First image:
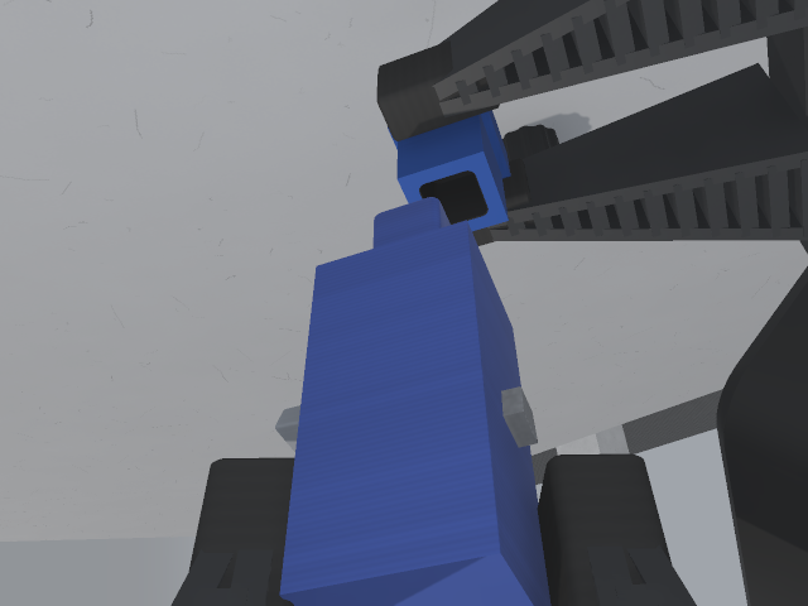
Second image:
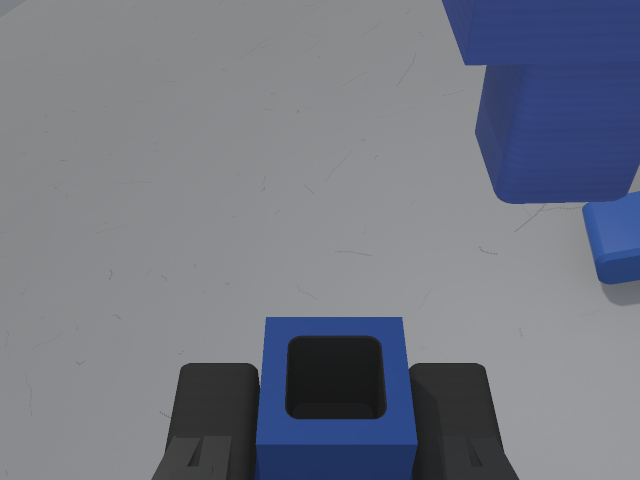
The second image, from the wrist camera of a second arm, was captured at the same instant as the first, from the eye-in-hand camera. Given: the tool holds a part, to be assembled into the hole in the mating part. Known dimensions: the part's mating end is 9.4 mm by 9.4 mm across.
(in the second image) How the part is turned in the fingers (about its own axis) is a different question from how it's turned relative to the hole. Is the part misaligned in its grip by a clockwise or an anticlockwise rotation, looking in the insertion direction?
Anticlockwise
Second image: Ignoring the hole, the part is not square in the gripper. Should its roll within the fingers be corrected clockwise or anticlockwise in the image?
Clockwise
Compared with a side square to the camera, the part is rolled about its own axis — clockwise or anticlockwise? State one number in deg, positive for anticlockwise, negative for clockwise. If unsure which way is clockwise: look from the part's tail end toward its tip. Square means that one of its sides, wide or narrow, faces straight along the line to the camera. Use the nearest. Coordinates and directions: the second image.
24
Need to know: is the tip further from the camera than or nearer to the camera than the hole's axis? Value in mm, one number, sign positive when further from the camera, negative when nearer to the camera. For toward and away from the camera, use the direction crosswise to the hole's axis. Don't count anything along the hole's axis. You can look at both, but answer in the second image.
5.2
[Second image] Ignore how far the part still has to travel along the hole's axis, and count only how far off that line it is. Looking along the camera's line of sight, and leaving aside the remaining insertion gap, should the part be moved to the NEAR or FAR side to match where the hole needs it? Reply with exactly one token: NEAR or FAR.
NEAR
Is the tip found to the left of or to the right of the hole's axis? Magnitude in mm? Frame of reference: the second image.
14.6 mm right
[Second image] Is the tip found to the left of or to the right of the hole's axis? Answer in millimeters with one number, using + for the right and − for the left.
14.6
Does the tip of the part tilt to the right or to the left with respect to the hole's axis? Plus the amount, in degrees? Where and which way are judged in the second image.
1 deg right
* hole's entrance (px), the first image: (454, 200)
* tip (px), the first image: (416, 229)
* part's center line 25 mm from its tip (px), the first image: (420, 368)
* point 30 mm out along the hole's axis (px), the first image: (462, 321)
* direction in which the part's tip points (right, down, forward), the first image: [-0.01, -0.70, 0.71]
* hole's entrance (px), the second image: (335, 375)
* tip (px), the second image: (545, 164)
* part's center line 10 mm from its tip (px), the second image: (580, 39)
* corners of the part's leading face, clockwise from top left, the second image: (474, 131), (586, 129), (626, 201), (498, 204)
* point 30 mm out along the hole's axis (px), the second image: (342, 131)
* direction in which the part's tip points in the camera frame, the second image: [0.03, 0.72, 0.70]
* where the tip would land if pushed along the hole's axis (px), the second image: (482, 363)
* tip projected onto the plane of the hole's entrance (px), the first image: (415, 129)
